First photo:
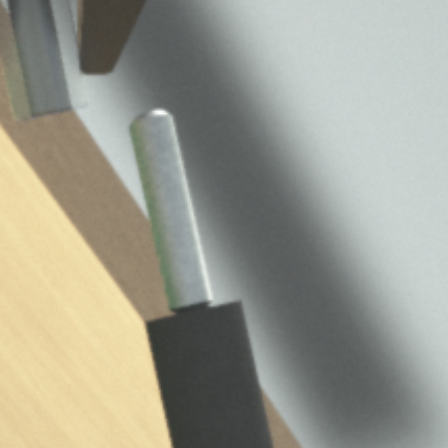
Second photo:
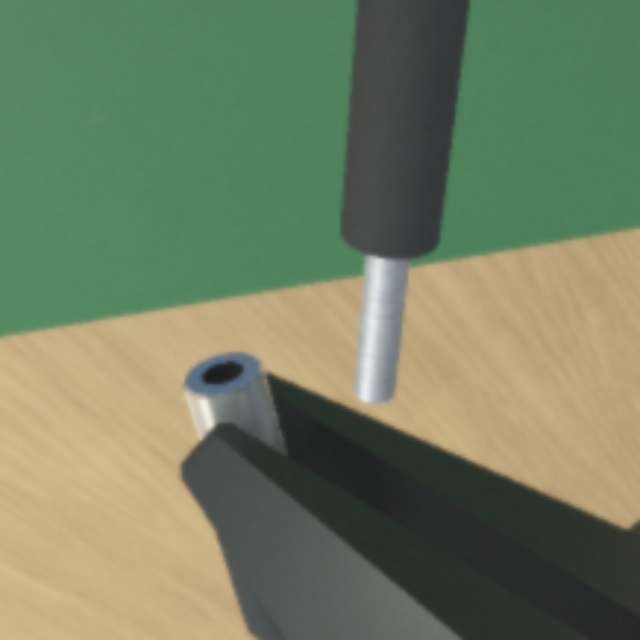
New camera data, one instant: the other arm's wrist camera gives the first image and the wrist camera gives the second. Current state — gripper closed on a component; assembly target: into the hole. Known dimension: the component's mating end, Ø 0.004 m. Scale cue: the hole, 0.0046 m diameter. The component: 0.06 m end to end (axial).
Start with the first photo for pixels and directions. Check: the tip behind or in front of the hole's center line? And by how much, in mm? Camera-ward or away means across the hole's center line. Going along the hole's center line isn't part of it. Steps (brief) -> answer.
The first photo: tip at (148, 115), hole at (52, 113)
The second photo: tip at (373, 395), hole at (222, 373)
Let g be the gap along the axis, d the offset away from the first photo's camera, and s the offset to the right in the first photo
s ≈ 9.3 mm
In the first photo it looks 1.9 mm out along the axis: 1.0 g = 1.9
In the second photo it looks 13.1 mm across the axis (right is positive): -0.93 d - 0.37 s = 13.1
Solving: g = 1.9 mm, d = -17.8 mm
Answer: in front, 17.8 mm
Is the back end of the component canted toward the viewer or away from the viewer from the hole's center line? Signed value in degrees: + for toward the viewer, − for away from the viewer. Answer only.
+15
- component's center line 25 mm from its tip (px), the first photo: (209, 387)
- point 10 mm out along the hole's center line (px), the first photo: (70, 204)
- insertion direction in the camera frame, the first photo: [-0.20, -0.94, -0.26]
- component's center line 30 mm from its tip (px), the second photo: (402, 109)
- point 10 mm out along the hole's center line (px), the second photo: (198, 291)
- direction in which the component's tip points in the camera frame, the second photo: [-0.14, 0.82, 0.55]
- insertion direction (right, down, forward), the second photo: [0.13, 0.85, 0.52]
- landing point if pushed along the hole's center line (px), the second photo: (377, 411)
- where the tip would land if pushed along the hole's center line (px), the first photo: (145, 94)
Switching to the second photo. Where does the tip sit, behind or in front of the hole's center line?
in front
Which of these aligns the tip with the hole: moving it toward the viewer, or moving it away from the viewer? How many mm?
away, 14.5 mm
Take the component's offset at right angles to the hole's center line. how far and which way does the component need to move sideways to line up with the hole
14.0 mm left
